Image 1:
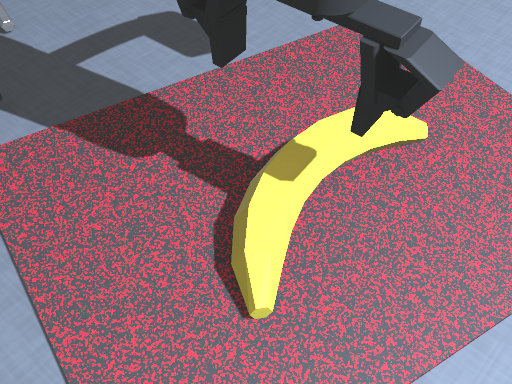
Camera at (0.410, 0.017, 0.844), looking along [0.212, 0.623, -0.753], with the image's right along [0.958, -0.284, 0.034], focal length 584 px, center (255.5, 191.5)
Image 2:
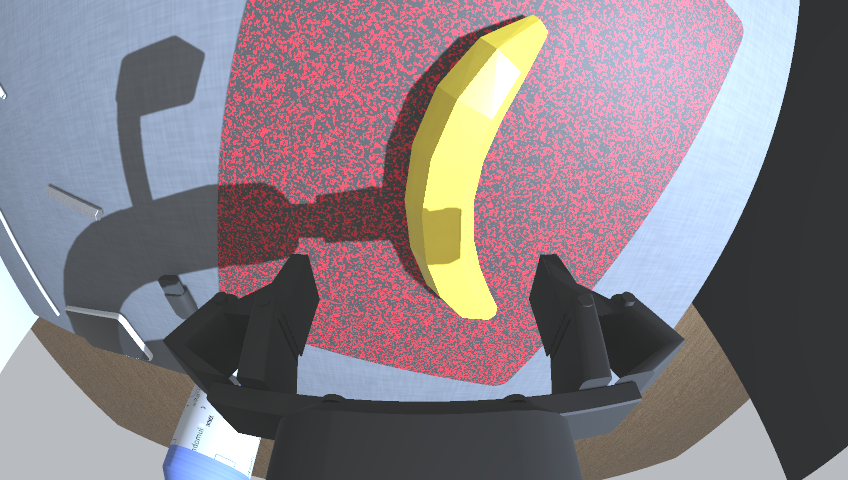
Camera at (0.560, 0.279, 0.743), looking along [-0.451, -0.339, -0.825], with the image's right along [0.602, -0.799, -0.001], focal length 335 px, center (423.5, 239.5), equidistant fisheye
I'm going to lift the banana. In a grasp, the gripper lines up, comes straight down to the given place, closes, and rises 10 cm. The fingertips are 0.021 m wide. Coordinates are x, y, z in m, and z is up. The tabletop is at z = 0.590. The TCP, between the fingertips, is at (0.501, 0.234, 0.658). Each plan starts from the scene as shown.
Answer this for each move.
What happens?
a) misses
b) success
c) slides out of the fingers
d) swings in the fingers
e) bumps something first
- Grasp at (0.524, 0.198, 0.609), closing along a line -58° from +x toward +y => e
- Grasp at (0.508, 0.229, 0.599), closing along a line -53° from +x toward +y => b
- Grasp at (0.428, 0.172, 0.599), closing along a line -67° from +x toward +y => a
